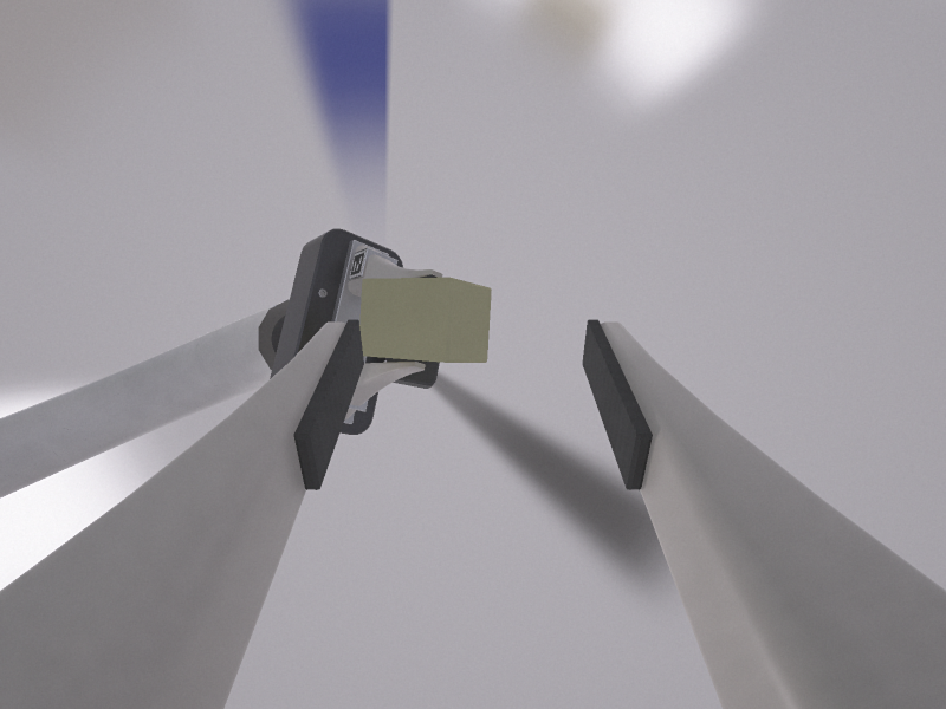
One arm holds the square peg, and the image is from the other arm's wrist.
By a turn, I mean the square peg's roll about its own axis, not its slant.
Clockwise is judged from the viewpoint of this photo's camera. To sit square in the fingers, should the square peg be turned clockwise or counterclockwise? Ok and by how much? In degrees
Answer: clockwise, 13°
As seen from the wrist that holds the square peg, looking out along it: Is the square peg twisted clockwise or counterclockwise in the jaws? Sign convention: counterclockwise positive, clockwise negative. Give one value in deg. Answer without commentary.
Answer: -13
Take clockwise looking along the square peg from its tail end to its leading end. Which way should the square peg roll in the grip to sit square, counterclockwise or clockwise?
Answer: counterclockwise
